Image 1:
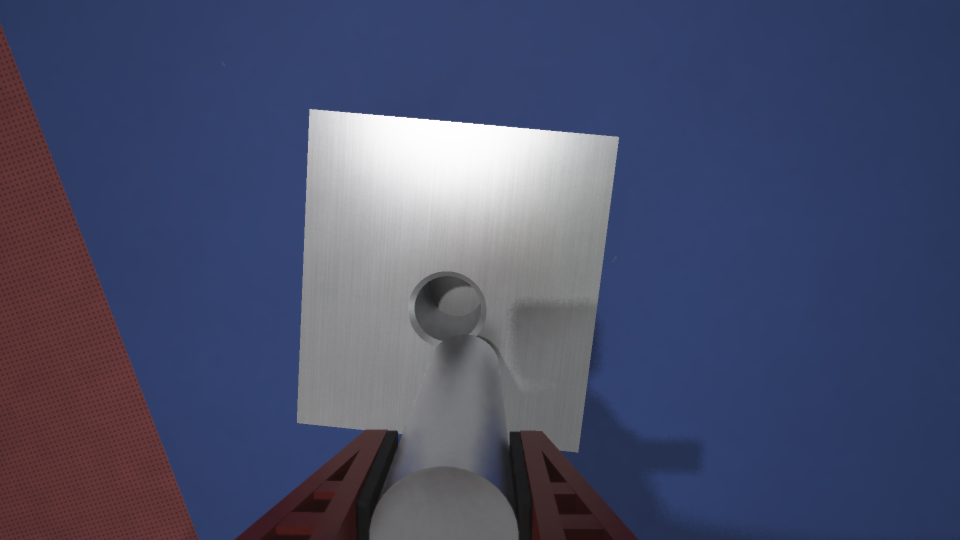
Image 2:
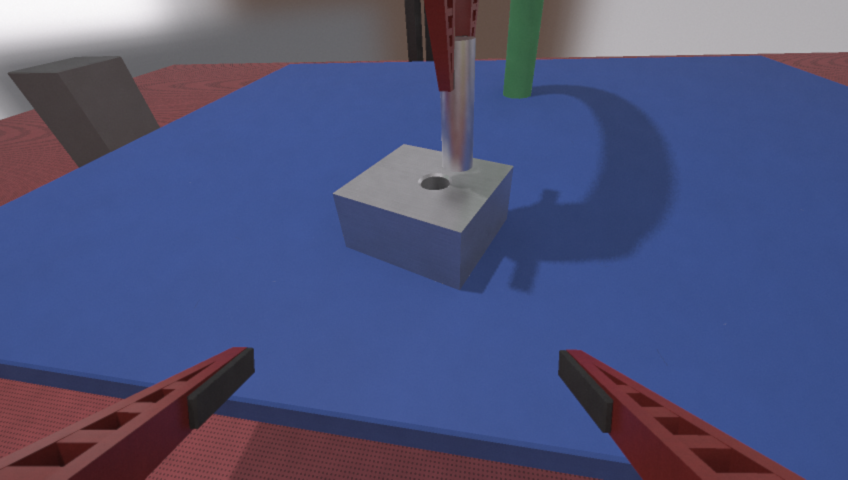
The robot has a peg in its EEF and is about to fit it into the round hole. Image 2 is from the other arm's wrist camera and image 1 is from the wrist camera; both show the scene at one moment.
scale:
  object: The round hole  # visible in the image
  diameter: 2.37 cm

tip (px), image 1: (464, 369)
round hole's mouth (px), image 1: (447, 310)
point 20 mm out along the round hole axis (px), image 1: (440, 324)
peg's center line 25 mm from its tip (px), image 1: (460, 397)
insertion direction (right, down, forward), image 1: [0.04, -0.14, 0.99]
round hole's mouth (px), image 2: (435, 181)
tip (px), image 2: (457, 165)
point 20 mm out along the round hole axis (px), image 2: (434, 158)
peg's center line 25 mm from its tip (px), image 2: (457, 133)
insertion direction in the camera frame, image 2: [0.05, 0.78, 0.63]
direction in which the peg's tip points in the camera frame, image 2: [0.07, 0.80, 0.59]
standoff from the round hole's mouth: 14 mm
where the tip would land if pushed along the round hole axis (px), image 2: (457, 180)
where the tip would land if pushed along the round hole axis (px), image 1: (466, 356)
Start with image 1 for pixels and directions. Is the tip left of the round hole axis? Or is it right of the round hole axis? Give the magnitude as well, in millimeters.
11 mm right
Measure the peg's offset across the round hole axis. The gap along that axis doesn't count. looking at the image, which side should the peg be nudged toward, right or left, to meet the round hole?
left
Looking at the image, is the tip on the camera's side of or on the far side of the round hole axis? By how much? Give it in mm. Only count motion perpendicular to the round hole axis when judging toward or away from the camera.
14 mm to the far side
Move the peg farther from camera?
No
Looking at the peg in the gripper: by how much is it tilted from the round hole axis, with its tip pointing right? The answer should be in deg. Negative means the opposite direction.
-1.2
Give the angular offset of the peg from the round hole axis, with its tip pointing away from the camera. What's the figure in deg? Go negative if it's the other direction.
2.3
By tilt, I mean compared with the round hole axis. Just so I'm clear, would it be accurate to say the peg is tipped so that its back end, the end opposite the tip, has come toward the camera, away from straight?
Yes
